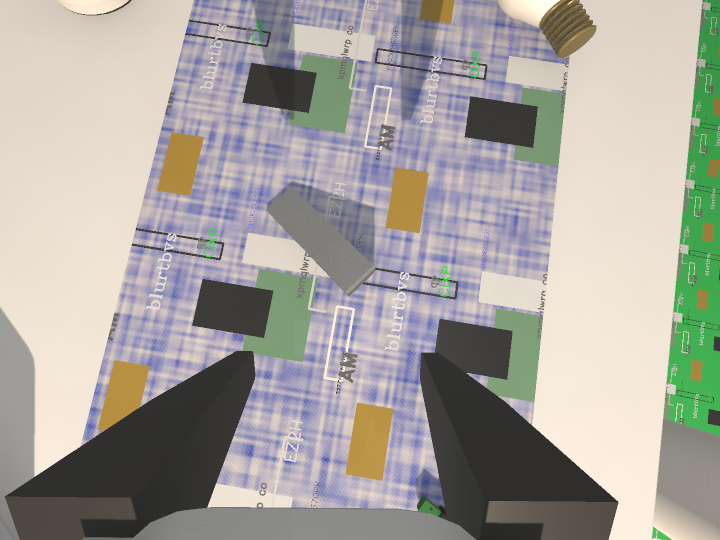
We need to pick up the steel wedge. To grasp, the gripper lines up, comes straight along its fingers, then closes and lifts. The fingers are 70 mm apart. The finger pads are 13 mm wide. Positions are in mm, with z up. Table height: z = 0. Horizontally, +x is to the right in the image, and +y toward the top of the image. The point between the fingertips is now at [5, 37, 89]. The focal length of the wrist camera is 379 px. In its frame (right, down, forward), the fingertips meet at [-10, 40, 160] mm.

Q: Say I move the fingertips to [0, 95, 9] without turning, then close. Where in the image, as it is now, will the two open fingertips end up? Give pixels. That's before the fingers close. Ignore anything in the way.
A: [283, 260] and [390, 260]

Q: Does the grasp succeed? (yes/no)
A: yes
